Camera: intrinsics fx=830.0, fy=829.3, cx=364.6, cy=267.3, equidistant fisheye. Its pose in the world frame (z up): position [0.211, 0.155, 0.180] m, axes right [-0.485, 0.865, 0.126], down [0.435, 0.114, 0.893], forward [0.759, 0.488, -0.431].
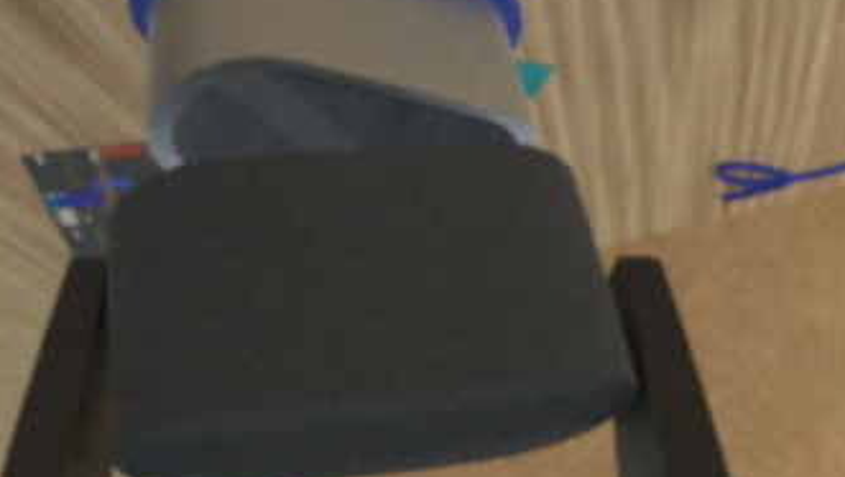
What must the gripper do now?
Twist the held lid 23° clockwise, as seen from its rear end. Shift the held lid 2.2 mm to the right and 0.9 mm away from the viewer. Then push it straight on.
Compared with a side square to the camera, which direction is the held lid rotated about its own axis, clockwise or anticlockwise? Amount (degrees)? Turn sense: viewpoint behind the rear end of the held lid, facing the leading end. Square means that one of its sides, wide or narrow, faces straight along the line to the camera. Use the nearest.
10° clockwise
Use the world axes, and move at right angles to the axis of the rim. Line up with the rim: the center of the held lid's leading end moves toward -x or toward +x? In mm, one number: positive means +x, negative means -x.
-0.4
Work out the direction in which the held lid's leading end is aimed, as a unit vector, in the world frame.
[0.04, 0.00, -1.00]
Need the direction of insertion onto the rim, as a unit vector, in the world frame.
[0.00, 0.00, -1.00]
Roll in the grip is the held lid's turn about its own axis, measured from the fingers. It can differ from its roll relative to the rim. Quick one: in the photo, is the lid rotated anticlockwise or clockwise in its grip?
It's rotated clockwise in its grip.
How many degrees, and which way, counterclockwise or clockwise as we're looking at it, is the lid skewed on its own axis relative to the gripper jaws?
6 degrees clockwise
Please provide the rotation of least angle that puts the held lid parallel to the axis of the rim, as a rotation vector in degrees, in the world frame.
[0, 2, 0]
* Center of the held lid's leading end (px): [347, 222]
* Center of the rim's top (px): [354, 150]
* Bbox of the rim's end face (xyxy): [145, 58, 539, 218]
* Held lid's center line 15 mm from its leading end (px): [364, 330]
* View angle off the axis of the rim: 56°
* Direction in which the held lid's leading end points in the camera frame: [-0.15, -0.88, 0.46]
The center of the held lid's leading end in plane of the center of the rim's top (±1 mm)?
No
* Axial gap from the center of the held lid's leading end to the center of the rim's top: 11.4 mm
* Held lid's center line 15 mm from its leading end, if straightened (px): [362, 332]
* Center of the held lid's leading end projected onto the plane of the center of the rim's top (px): [337, 149]
